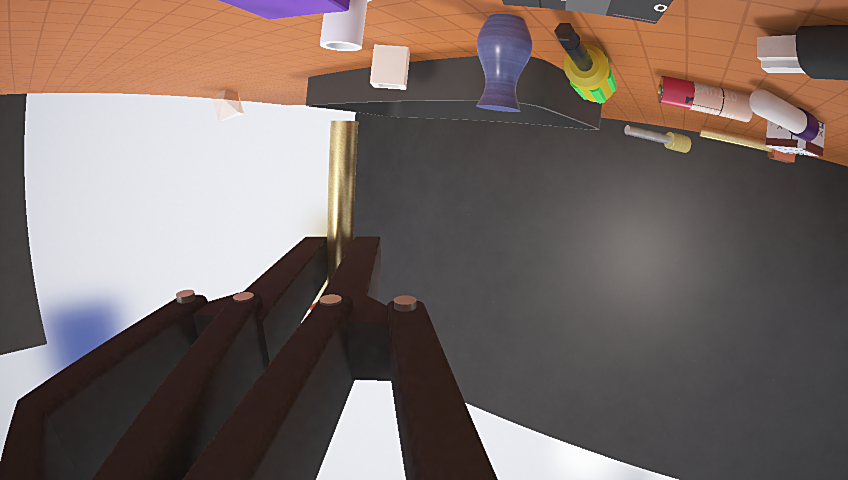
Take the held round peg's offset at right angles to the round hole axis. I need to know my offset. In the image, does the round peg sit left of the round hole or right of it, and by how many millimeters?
Right of it, 3.7 mm

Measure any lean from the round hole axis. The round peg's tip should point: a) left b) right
b

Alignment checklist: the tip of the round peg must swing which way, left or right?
right

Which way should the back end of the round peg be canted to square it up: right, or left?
It should be canted left.
